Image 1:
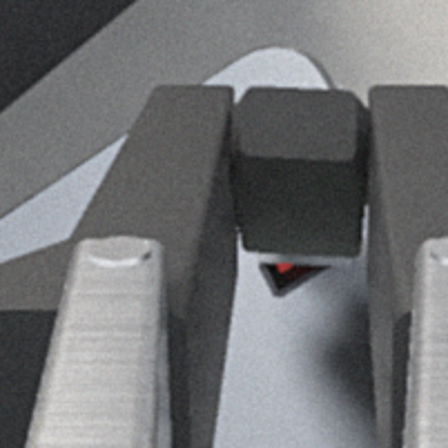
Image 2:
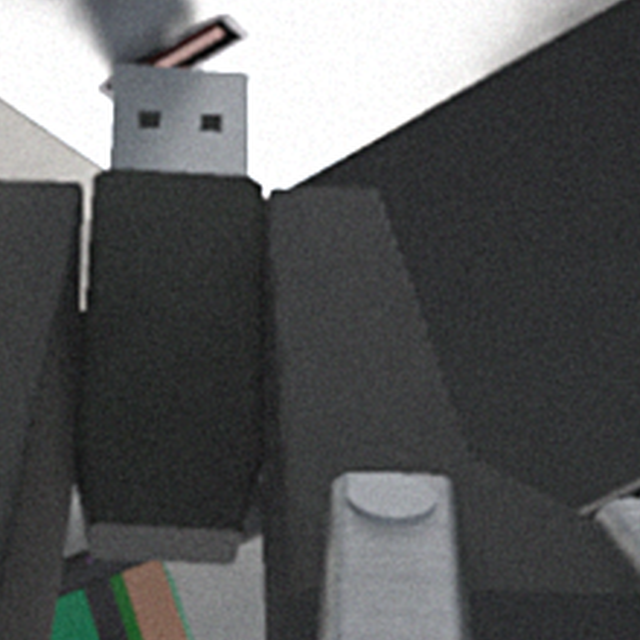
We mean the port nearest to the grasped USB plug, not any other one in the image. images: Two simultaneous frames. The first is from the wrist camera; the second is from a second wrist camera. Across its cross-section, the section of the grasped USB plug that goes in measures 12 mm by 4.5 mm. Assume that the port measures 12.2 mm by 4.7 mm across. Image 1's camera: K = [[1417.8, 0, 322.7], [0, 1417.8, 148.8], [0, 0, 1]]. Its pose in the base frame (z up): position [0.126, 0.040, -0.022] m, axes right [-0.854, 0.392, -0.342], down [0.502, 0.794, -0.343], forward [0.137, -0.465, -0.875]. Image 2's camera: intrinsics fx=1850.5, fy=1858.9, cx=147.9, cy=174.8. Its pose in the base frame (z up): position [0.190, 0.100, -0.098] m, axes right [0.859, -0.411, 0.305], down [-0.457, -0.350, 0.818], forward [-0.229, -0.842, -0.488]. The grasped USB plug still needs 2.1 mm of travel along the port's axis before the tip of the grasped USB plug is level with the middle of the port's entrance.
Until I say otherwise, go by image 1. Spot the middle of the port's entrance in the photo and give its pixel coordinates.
[310, 252]
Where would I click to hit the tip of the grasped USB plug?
[304, 247]
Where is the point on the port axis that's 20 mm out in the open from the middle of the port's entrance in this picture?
[250, 204]
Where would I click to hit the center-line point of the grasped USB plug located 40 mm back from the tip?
[299, 131]
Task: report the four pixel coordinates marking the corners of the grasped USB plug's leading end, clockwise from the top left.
[258, 228], [352, 233], [350, 267], [256, 262]
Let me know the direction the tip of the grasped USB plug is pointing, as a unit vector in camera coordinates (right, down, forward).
[0.00, 0.36, 0.93]
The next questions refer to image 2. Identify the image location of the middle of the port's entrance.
[173, 61]
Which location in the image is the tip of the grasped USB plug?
[181, 80]
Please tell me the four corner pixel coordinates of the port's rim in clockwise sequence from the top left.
[103, 85], [220, 16], [243, 37], [128, 105]
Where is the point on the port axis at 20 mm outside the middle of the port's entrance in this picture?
[248, 252]
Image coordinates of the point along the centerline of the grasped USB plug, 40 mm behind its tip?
[165, 515]
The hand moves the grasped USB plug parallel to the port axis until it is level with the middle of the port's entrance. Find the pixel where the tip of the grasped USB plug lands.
[173, 61]
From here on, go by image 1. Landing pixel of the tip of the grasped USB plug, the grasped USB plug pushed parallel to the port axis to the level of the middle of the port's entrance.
[310, 252]
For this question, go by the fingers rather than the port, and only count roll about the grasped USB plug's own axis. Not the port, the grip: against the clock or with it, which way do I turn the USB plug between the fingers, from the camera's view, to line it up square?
against
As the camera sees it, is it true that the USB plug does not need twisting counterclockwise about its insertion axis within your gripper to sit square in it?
No
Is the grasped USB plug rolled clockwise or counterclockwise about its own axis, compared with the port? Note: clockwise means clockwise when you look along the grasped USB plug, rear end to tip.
clockwise
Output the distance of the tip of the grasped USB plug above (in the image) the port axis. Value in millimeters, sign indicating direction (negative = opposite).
0.0
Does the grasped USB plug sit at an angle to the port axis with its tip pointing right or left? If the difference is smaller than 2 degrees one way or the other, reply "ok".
left
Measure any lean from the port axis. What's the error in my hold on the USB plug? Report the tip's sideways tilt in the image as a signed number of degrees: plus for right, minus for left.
-20°
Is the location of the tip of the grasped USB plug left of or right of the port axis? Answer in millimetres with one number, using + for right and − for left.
0.0
